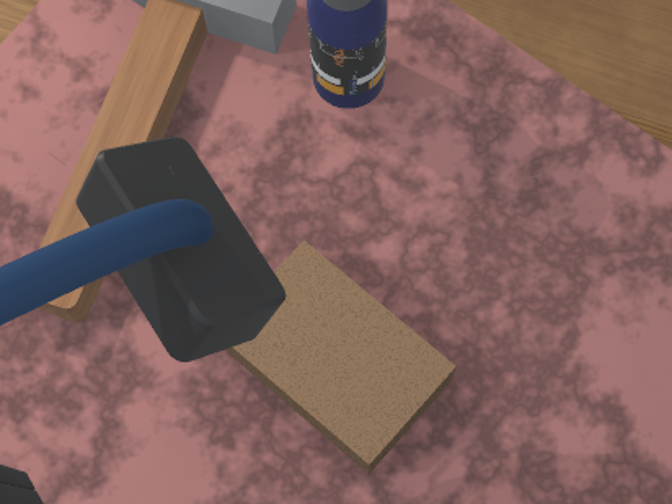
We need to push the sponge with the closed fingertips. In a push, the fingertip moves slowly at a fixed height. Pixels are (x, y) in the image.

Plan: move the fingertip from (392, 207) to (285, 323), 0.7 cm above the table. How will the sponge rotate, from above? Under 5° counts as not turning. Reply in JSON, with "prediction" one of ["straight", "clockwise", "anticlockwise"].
{"prediction": "anticlockwise"}
